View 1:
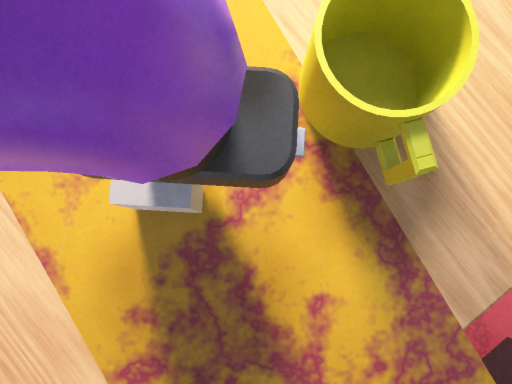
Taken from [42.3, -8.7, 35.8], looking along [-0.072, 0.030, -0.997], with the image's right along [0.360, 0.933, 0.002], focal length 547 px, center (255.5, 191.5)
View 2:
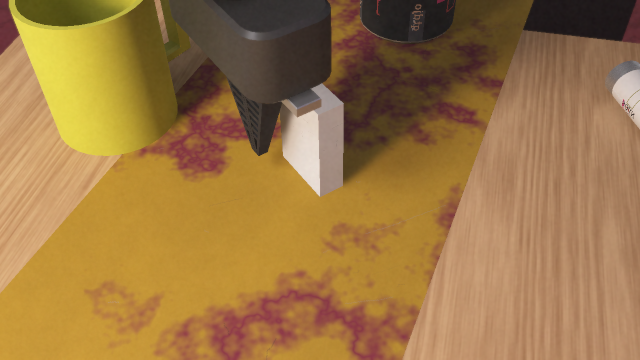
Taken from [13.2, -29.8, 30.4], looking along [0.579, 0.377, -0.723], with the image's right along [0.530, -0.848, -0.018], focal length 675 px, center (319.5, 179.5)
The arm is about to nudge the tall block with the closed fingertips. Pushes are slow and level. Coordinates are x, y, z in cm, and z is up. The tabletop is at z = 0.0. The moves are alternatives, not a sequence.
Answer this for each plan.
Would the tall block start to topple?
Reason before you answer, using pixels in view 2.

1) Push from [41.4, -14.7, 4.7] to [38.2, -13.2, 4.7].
Center of mass: [310, 131]
Path: [362, 90] to [313, 112]
The push is 4.7 cm up, and the edge of the base is 0.8 cm past the center of mass.
Tipping takes table friction over about 0.2, and most tables have more.
Answer: Yes

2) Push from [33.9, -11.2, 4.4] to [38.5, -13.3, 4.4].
Center of mass: [310, 131]
Path: [242, 148] to [317, 114]
The push is 4.4 cm up, and the edge of the base is 0.8 cm past the center of mass.
Tipping takes table friction over about 0.2, and most tables have more.
Answer: Yes
